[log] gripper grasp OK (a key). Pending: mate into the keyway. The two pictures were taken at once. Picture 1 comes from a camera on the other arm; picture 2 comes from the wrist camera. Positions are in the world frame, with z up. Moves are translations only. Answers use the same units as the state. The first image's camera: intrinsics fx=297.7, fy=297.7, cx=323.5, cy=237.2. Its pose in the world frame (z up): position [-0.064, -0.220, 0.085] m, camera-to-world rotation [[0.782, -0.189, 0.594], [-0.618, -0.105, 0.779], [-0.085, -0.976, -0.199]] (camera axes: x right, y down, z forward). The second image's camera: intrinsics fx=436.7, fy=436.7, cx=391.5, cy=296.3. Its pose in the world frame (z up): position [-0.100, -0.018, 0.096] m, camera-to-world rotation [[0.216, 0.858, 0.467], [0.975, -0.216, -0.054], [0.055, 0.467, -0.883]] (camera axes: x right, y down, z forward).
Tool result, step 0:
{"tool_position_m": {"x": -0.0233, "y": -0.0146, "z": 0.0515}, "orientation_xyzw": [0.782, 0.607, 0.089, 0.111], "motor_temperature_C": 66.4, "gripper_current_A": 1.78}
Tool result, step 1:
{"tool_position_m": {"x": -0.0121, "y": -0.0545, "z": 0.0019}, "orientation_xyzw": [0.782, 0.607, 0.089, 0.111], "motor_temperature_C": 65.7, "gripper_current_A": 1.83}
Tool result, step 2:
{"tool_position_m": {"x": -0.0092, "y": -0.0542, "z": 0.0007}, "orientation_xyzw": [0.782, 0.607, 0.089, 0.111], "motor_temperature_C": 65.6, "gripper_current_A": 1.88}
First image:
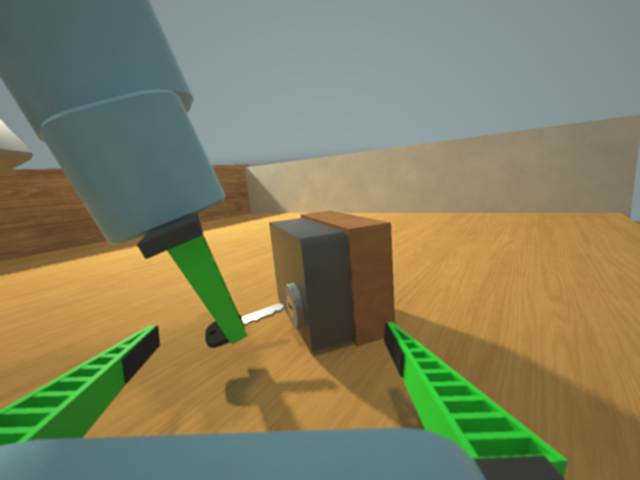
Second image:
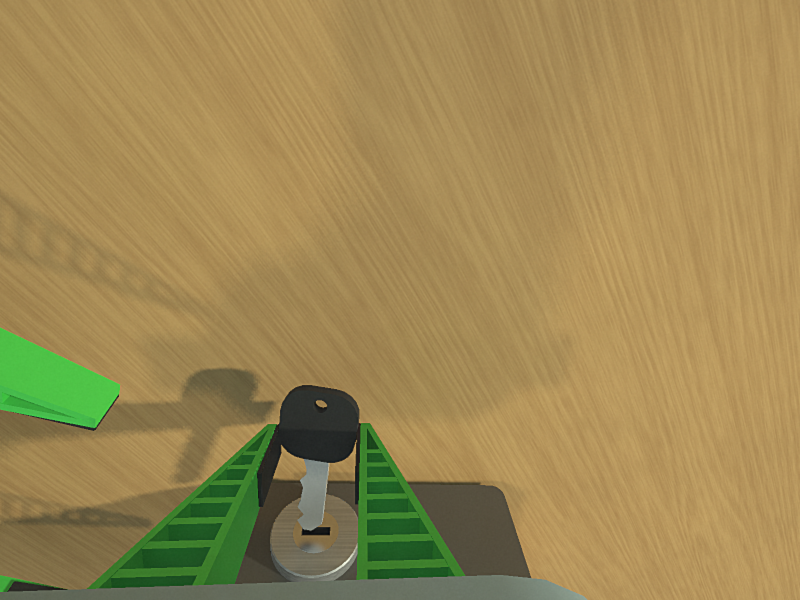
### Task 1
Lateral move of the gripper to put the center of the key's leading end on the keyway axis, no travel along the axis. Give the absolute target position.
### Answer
{"x": -0.0085, "y": -0.0521, "z": -0.0012}

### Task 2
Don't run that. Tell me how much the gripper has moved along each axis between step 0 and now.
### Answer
{"x": 0.0141, "y": -0.0396, "z": -0.0508}
